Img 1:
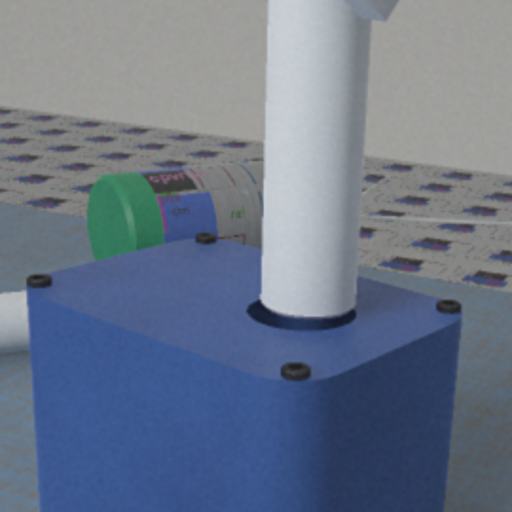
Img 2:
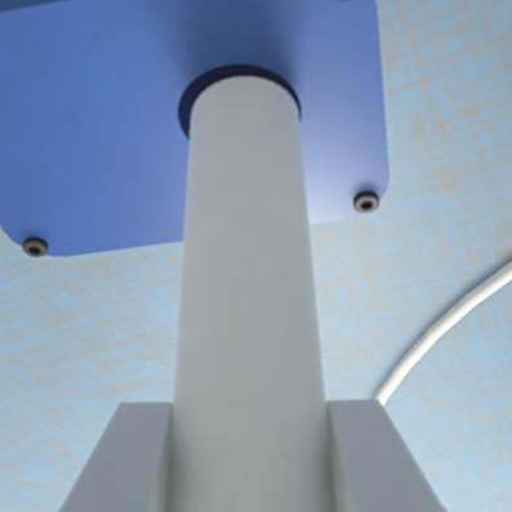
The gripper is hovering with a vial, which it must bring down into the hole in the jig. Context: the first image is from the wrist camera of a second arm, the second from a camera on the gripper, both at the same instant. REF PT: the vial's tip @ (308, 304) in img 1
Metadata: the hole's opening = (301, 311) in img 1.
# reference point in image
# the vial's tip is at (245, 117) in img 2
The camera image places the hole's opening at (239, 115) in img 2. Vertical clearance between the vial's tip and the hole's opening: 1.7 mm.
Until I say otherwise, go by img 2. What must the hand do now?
It's lined up and straight, so slide it straight in.
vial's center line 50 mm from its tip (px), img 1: (317, 71)
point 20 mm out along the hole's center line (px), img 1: (305, 223)
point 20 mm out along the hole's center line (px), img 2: (239, 187)
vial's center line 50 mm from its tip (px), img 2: (248, 336)
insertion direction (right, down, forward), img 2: [-0.01, -0.72, 0.69]
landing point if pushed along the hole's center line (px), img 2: (244, 111)
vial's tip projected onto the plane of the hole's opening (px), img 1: (307, 312)
